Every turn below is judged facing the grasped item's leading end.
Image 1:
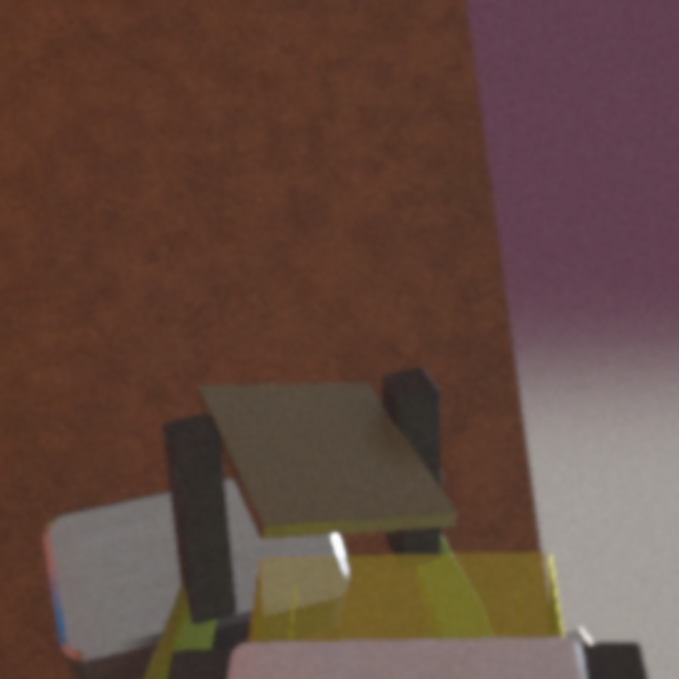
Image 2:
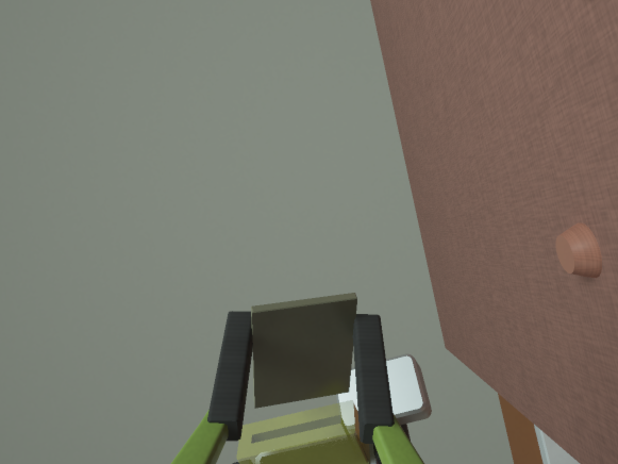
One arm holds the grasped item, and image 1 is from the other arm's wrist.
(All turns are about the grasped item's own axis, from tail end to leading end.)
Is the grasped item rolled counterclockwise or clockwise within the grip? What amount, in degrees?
clockwise, 12°
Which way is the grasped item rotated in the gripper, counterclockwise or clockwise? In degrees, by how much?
clockwise, 12°
